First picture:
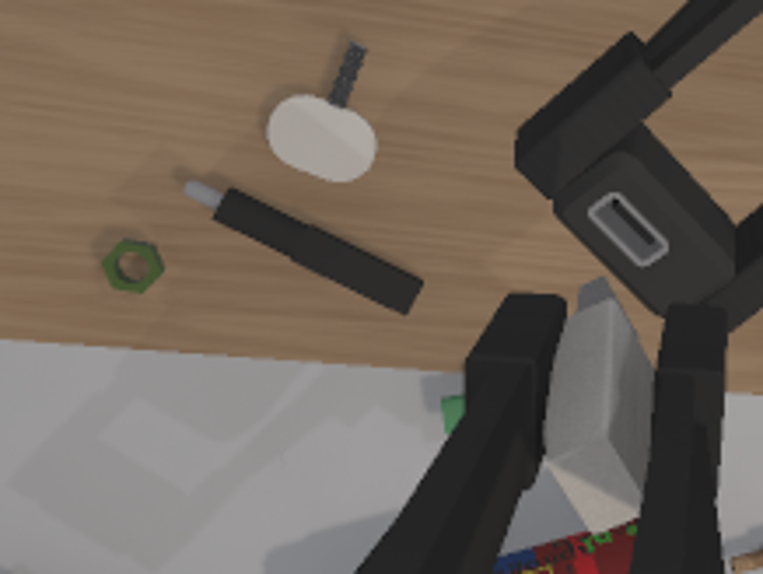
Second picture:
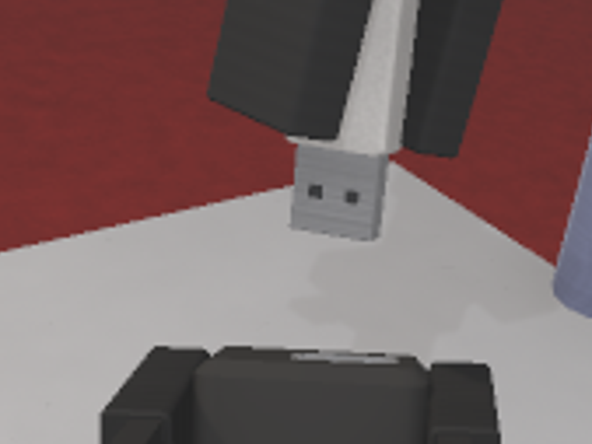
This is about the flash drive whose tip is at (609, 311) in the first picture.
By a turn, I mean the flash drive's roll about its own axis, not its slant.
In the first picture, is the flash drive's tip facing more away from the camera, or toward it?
Away
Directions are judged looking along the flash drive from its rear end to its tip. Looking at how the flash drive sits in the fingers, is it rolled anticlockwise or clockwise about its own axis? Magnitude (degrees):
Anticlockwise, 29 degrees
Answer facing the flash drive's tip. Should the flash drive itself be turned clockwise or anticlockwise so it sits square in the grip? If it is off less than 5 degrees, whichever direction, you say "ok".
Anticlockwise
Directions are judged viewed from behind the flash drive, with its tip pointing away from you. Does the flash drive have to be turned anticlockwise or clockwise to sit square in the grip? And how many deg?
Clockwise, 29 degrees
